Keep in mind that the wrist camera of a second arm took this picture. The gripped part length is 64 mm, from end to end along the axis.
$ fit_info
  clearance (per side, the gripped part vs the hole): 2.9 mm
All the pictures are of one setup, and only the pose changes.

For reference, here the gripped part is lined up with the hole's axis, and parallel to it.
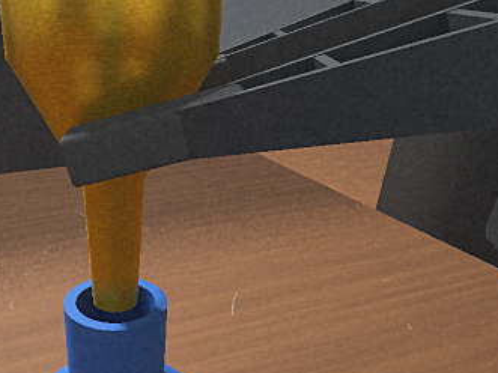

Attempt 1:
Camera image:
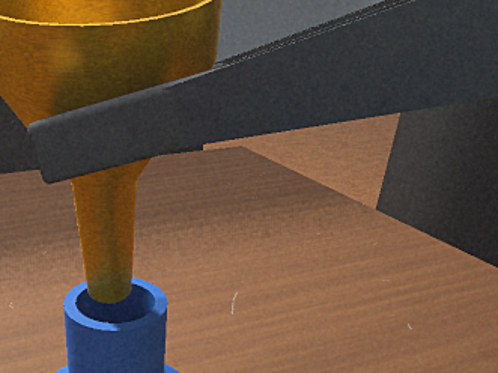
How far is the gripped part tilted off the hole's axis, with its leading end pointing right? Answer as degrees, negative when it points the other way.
1
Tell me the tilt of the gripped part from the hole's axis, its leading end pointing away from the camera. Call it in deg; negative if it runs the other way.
13
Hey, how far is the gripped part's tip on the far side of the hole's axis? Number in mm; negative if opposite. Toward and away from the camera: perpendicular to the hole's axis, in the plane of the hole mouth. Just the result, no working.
1.4

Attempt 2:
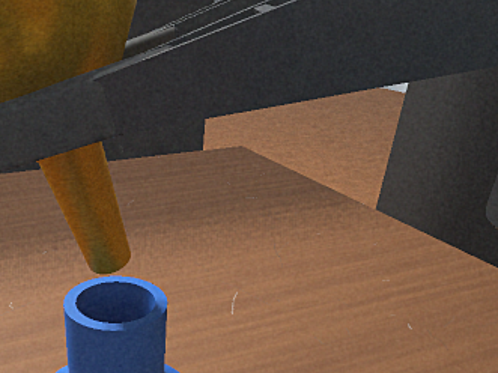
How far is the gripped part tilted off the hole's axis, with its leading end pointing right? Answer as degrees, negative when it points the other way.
14
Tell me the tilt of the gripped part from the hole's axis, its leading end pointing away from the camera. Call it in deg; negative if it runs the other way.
15
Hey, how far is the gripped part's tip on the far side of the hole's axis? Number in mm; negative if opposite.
4.2

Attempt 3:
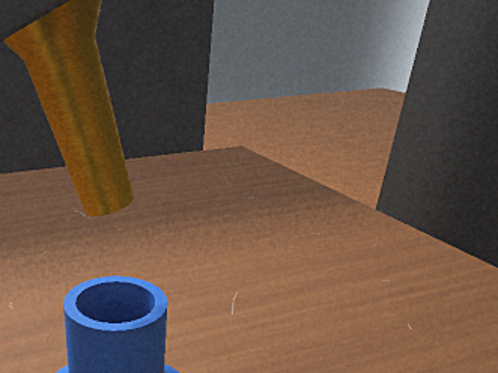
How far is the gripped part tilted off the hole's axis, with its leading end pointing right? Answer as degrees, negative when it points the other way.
16
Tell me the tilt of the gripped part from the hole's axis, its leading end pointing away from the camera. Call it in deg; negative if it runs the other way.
1
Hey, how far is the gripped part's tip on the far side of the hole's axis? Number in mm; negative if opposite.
-4.9

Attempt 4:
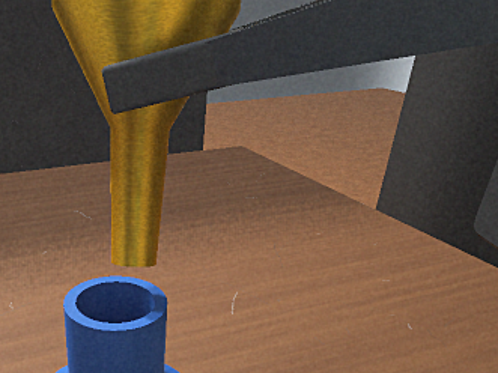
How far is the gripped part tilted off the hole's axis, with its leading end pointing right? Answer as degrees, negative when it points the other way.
-2
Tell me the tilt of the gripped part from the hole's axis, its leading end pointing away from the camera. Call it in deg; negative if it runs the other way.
-17
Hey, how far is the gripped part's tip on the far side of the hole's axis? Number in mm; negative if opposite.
3.2
